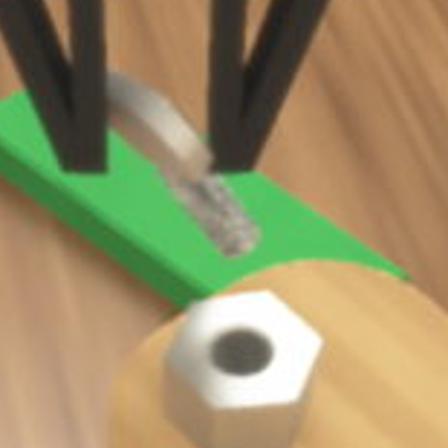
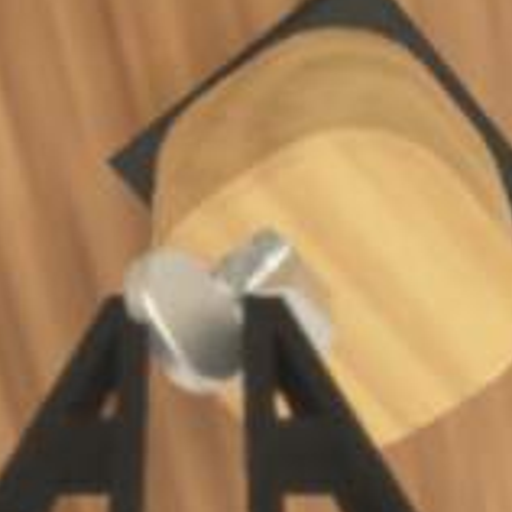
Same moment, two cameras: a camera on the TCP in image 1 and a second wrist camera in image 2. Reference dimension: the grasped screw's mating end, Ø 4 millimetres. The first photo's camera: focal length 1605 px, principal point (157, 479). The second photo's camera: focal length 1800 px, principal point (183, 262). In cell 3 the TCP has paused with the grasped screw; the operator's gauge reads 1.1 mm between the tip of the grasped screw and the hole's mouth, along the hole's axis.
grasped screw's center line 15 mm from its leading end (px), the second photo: (187, 318)
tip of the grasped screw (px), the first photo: (240, 241)
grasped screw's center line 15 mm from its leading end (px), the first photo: (148, 124)
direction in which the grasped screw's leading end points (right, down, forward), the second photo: [0.52, -0.41, 0.75]

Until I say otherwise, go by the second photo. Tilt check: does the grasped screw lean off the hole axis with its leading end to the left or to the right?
right

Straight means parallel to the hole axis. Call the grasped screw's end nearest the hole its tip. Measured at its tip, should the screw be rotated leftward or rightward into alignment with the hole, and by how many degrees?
Leftward, 31°
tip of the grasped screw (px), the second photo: (272, 247)
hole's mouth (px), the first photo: (241, 349)
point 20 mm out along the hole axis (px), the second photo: (276, 470)

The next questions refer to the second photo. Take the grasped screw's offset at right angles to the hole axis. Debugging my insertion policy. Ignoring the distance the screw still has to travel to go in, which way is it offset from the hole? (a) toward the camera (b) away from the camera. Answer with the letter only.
a

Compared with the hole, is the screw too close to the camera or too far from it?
Too close
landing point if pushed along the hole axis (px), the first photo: (239, 250)

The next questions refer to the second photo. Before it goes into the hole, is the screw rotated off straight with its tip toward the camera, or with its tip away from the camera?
It's rotated with its tip away from the camera.

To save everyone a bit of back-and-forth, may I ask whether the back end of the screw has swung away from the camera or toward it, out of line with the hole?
Toward
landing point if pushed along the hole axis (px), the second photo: (272, 241)

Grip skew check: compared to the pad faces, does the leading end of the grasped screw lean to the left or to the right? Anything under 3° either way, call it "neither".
right

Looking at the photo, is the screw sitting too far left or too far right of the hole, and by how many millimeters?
Too far right, 1.1 mm

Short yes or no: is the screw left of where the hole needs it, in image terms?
No
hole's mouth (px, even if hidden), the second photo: (268, 341)
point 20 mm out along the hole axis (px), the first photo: (253, 172)

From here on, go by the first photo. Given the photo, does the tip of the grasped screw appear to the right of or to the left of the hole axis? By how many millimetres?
left, 0.7 mm

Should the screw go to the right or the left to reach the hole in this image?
The right
